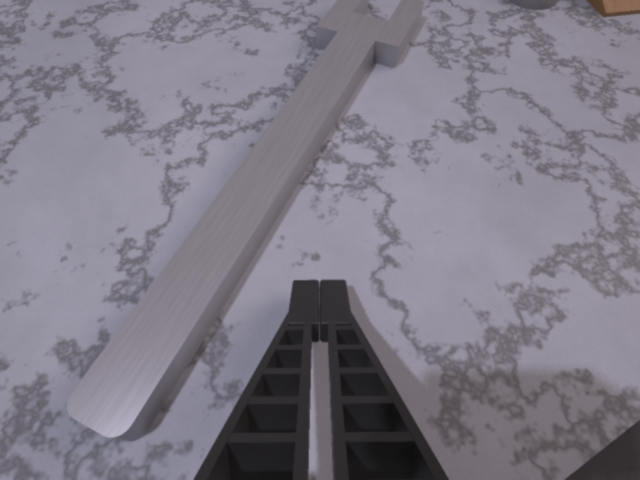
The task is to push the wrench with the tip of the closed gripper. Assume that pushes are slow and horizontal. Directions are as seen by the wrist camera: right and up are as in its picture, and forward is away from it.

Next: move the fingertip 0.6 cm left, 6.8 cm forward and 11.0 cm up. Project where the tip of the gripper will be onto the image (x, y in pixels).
(308, 84)

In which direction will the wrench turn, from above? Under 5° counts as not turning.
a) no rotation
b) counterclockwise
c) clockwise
a
